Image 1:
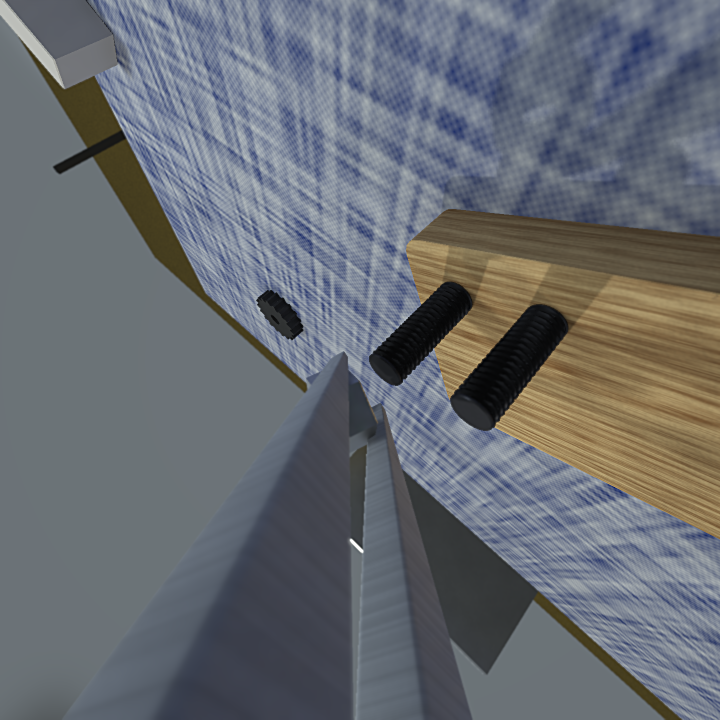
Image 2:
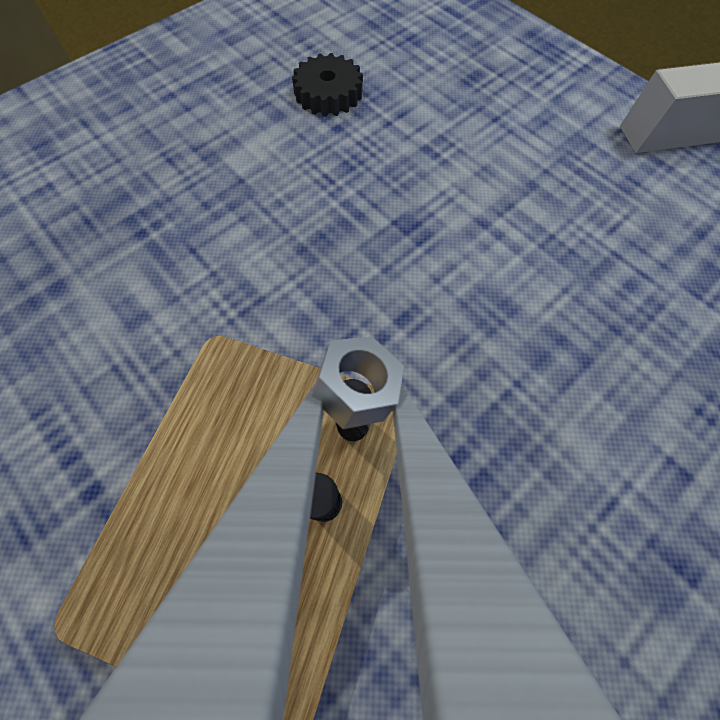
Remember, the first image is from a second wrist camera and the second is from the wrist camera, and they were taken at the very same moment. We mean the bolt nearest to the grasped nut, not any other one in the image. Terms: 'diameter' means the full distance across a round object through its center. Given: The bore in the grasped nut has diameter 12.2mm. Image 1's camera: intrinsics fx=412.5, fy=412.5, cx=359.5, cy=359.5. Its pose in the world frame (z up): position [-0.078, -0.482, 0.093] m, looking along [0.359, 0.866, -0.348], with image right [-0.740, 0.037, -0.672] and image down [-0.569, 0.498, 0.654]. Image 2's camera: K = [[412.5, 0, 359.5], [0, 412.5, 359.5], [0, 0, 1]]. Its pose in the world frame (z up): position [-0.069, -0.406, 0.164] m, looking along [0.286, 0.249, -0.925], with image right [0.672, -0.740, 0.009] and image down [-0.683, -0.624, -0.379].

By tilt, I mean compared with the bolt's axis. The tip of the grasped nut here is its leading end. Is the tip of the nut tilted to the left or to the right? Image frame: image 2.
The tip is tilted to the left.

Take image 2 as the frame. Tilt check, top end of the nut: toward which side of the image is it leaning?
Right

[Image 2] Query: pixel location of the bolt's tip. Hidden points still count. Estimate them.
(352, 397)

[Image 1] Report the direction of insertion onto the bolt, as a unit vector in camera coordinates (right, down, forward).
[0.67, -0.65, 0.35]

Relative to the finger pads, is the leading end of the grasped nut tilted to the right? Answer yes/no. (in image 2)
no

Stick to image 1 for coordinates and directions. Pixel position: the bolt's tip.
(383, 371)

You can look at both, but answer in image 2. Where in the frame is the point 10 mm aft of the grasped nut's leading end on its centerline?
(363, 371)

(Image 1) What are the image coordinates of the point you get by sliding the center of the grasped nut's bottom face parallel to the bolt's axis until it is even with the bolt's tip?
(387, 371)

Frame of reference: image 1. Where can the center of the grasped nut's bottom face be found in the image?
(358, 401)

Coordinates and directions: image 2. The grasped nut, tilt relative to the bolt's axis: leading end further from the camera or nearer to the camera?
nearer

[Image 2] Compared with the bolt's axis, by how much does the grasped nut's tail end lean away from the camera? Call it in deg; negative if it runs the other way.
11

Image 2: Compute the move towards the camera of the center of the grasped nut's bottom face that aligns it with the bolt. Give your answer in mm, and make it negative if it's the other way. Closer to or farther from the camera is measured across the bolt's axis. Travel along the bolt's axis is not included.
-2.0

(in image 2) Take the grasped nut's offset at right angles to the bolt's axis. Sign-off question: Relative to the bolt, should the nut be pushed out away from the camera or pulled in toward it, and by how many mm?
Out away from the camera, 2.0 mm

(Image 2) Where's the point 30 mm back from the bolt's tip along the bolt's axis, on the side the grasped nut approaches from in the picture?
(350, 357)

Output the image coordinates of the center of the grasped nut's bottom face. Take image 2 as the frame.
(352, 391)

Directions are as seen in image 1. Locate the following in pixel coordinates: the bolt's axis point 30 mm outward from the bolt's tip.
(305, 451)

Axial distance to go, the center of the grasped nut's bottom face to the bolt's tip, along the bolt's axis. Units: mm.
11.6 mm

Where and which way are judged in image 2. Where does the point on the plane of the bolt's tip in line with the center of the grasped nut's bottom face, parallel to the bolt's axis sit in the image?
(352, 404)
